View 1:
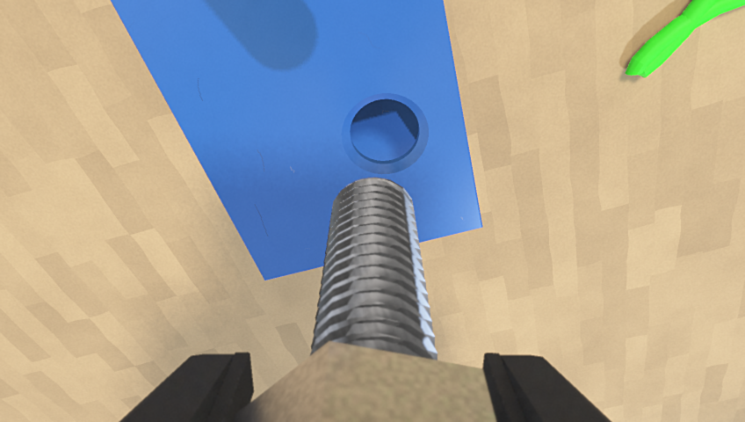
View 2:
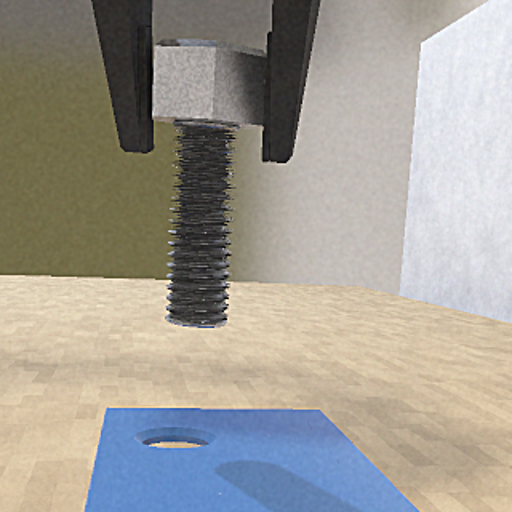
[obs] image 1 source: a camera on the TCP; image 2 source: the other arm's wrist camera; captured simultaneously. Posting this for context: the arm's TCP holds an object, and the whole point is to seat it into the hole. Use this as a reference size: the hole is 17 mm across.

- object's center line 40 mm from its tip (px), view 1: [373, 389]
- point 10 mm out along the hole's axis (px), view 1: [388, 154]
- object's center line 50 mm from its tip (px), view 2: [207, 103]
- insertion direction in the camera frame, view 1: [-0.05, -0.55, 0.83]
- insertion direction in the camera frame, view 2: [-0.04, 0.96, 0.26]
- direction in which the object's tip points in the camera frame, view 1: [0.00, -0.51, 0.86]
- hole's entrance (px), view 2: [175, 437]
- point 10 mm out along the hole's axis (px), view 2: [175, 398]
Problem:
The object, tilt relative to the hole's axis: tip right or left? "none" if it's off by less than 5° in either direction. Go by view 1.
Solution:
none
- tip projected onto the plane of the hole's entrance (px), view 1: [367, 145]
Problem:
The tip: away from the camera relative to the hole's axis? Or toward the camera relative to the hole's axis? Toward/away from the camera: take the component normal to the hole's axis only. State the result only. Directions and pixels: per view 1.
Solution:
away
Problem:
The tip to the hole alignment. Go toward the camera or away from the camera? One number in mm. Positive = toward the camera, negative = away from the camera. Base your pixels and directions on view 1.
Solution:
2.0
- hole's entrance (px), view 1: [385, 135]
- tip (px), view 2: [196, 322]
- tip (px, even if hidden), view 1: [372, 212]
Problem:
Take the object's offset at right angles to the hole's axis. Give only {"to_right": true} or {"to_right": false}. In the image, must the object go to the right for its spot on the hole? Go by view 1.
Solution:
{"to_right": true}
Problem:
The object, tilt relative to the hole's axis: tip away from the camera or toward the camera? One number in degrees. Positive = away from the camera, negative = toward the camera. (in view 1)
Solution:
3
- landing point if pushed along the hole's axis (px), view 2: [194, 435]
